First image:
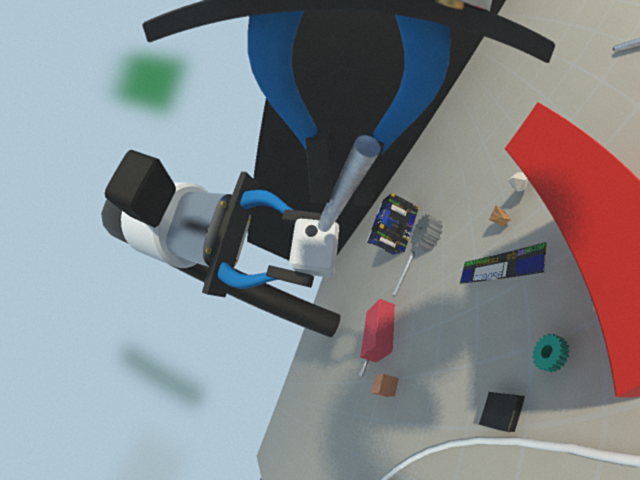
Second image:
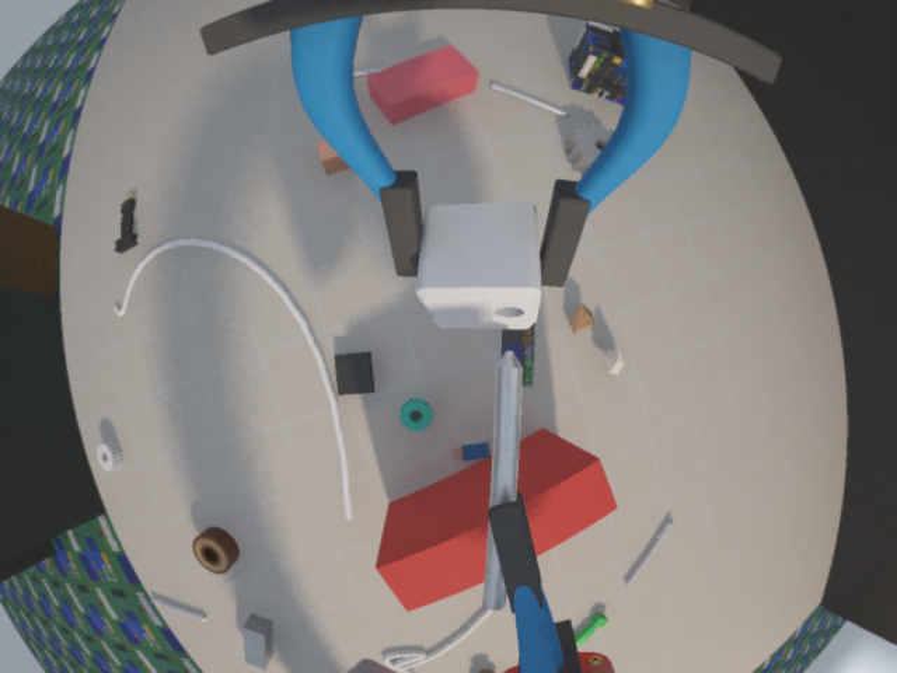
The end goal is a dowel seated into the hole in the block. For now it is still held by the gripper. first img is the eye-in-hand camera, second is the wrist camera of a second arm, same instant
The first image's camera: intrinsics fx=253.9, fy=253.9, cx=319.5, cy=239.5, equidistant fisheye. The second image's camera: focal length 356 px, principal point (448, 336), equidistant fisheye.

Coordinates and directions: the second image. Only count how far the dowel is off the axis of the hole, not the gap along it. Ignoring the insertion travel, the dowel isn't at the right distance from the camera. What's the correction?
Bring it closer to the camera.
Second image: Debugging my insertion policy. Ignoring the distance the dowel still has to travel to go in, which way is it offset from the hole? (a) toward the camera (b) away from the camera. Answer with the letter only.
b
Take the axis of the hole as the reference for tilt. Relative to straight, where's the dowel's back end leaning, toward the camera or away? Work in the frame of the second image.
It's leaning away from the camera.
